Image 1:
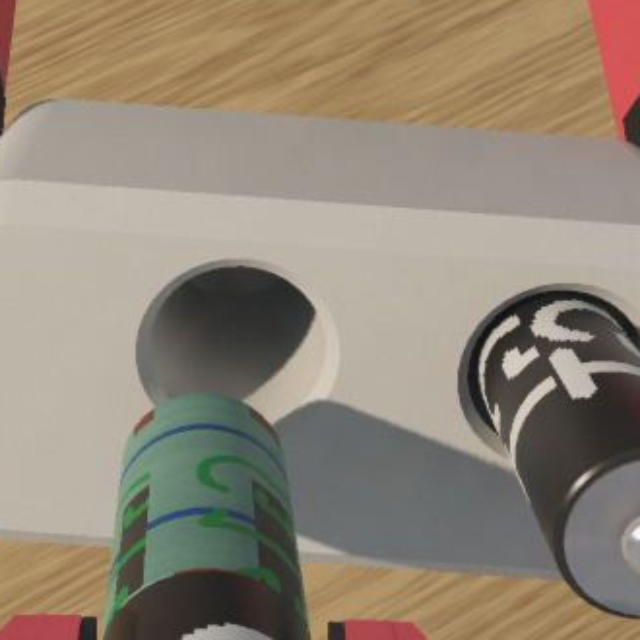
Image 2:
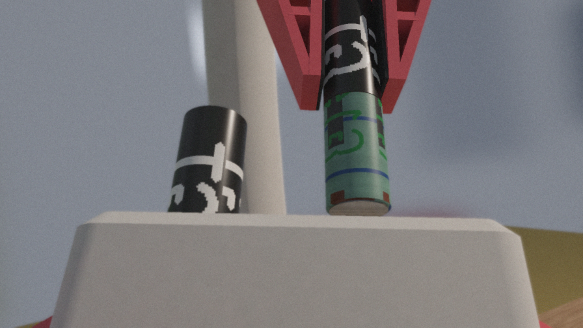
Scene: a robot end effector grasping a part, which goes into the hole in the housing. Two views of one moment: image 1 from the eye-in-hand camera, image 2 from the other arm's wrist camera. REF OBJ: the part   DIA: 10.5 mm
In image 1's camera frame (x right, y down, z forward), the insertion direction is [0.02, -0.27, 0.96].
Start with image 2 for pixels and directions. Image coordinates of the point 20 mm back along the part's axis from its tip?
(352, 106)
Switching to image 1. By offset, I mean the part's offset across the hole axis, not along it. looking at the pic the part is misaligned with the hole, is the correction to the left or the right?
to the right
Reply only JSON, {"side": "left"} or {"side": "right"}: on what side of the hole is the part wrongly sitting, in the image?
{"side": "left"}
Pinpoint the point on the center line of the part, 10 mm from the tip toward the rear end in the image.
(204, 552)
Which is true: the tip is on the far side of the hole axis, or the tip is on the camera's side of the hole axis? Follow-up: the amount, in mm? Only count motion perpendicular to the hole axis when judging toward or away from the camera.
5.2 mm to the far side
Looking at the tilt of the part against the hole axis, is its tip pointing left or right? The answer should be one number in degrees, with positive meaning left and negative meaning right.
1
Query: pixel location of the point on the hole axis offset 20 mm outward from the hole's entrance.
(242, 518)
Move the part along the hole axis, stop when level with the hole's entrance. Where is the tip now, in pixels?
(204, 423)
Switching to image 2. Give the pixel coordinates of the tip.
(358, 211)
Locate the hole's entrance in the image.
(351, 235)
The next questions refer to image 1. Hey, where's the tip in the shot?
(203, 465)
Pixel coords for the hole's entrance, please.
(237, 354)
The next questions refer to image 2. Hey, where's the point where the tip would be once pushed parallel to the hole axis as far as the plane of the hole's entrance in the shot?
(359, 245)
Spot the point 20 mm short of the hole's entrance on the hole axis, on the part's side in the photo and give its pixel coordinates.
(347, 117)
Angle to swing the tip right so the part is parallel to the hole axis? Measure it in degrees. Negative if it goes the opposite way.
-1
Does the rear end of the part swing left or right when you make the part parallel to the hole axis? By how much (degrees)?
1° right
